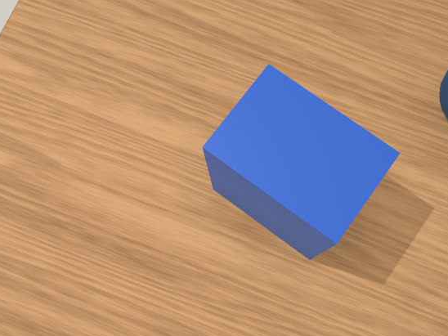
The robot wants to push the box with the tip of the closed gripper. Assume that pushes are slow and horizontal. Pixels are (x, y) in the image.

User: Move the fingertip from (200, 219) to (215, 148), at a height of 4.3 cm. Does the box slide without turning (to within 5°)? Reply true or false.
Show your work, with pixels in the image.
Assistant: In the image, it goes mostly up.
The center of mass is at (291, 174).
The push's line passes left of the center of mass.
Pushing up, left of the center of mass, turns it clockwise.
Answer: false
